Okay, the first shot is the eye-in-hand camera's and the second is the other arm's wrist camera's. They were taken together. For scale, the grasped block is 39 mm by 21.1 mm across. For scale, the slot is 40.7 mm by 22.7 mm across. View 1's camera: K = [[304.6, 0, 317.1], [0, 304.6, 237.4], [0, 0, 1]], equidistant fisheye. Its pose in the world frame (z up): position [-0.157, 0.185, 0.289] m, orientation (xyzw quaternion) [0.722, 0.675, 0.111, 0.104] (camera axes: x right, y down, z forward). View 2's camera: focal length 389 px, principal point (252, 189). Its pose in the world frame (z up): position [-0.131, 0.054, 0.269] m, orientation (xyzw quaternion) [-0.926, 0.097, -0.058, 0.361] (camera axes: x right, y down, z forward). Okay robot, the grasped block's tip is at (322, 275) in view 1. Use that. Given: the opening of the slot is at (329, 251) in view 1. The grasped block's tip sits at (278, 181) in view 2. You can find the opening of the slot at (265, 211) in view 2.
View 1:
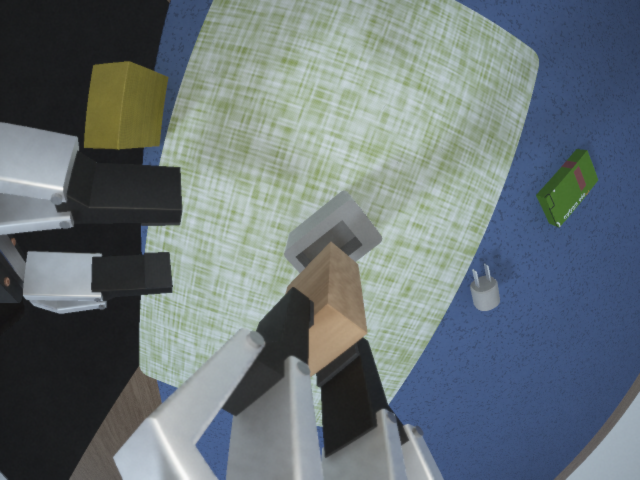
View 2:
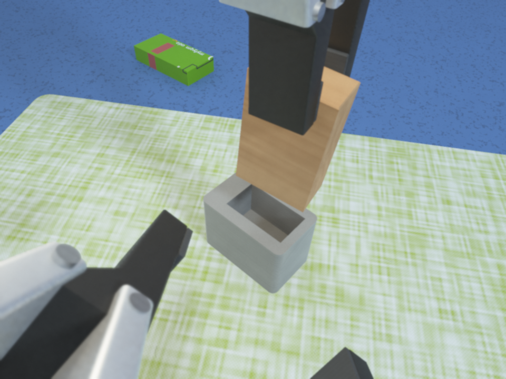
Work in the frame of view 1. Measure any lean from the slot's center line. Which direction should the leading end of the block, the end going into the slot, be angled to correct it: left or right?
left
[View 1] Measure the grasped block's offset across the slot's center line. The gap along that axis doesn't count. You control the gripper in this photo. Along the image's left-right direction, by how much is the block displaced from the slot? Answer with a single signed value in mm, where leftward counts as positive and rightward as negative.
+6.1 mm
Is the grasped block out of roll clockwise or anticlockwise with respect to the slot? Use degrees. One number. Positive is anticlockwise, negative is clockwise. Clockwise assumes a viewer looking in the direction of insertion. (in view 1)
+10
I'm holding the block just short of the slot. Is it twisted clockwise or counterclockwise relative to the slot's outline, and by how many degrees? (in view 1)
Counterclockwise, 10 degrees.
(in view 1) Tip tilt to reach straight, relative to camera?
3° away from the camera.
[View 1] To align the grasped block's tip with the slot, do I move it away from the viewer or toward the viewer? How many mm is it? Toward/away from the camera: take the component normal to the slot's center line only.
Toward, 3.3 mm
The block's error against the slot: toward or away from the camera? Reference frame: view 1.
Away
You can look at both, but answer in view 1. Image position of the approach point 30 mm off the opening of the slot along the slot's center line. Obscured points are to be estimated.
(331, 268)
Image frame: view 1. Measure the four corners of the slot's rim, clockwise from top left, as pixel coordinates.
(295, 256), (342, 219), (362, 245), (316, 280)
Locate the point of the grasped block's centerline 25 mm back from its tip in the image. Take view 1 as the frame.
(319, 297)
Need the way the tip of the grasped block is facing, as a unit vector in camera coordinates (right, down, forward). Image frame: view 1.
[0.06, -0.35, 0.93]
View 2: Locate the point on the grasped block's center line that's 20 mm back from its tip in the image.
(285, 153)
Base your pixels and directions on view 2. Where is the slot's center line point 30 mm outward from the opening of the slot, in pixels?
(268, 174)
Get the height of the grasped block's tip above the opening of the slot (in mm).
30.3 mm
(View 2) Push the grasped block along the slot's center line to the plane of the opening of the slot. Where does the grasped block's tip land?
(274, 218)
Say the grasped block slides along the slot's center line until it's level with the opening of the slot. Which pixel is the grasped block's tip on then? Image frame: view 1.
(320, 256)
